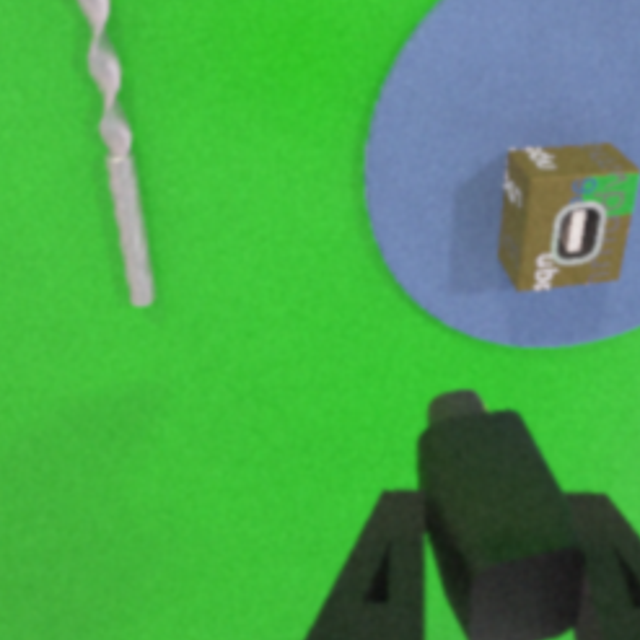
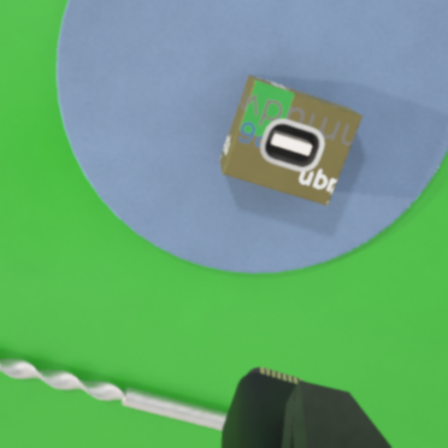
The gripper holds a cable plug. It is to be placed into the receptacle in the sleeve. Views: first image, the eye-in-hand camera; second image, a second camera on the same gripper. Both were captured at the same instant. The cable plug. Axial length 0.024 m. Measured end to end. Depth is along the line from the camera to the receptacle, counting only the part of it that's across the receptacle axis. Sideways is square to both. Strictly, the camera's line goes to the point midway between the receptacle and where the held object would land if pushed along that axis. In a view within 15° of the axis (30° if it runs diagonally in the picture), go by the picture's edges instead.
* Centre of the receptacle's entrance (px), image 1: (578, 233)
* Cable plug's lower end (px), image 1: (453, 421)
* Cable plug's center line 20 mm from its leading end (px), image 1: (511, 564)
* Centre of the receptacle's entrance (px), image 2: (292, 145)
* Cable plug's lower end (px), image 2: (274, 390)
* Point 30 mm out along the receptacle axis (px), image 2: (326, 189)
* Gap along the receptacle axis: 35 mm
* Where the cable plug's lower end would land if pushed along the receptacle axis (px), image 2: (251, 285)
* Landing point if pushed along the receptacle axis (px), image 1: (400, 262)

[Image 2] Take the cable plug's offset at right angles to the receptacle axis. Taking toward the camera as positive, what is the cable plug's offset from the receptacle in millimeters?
-27 mm

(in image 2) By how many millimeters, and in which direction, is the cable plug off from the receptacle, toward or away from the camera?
27 mm away from the camera

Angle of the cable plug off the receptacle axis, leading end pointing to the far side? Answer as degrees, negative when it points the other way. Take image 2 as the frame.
4.9

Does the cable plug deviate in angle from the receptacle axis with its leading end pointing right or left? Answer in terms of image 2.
Right

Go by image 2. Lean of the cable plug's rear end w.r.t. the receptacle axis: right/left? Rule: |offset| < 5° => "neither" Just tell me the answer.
neither
